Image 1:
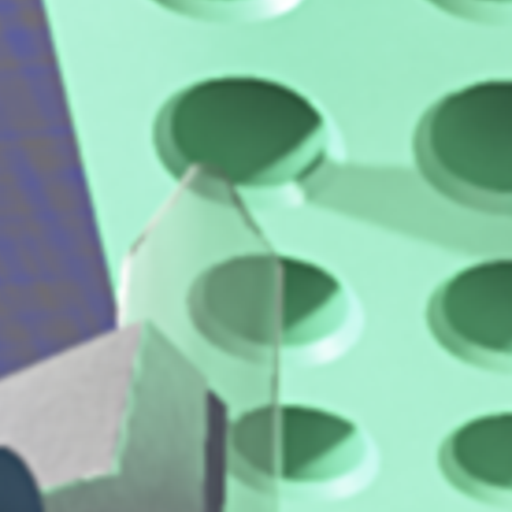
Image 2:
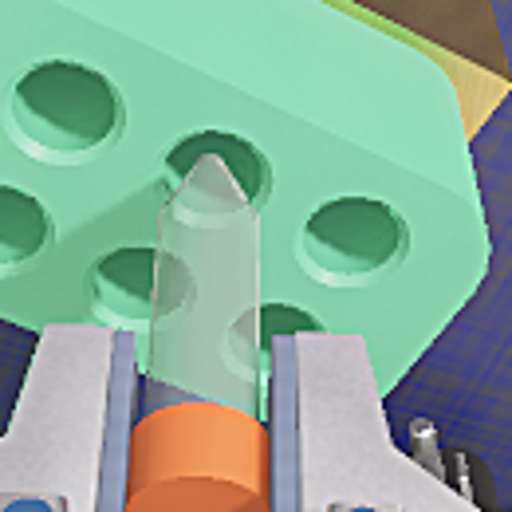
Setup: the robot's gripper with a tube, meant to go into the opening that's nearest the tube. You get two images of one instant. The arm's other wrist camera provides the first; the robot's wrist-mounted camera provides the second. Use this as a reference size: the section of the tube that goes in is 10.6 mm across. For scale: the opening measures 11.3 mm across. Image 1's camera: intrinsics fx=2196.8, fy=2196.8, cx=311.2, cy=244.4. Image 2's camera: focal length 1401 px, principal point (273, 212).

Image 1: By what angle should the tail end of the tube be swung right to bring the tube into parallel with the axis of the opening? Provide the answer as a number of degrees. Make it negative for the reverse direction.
-6

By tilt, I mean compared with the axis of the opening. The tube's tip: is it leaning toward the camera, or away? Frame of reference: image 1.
away

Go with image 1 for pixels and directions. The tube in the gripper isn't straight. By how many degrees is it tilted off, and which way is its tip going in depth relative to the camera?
5°, tip away from the camera

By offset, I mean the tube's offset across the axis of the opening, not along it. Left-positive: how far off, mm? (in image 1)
2.4 mm

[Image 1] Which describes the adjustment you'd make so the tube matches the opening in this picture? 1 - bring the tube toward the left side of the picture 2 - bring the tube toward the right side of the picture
2

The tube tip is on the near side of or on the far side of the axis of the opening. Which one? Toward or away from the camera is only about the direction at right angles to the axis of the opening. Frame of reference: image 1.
far side

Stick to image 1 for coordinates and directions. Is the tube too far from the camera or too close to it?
Too far from the camera, by 2.5 mm.
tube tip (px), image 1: (206, 176)
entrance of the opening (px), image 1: (247, 145)
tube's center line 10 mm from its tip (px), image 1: (202, 278)
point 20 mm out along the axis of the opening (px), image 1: (207, 371)
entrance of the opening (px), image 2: (212, 181)
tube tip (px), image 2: (210, 162)
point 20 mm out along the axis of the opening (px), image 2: (208, 297)
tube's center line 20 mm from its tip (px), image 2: (205, 299)
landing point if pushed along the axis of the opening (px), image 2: (210, 155)
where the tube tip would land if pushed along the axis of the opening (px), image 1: (209, 162)

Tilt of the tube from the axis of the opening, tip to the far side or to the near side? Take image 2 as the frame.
near side

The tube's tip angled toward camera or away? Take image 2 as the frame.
toward

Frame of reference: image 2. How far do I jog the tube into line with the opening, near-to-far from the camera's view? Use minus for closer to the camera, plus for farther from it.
+3.4 mm
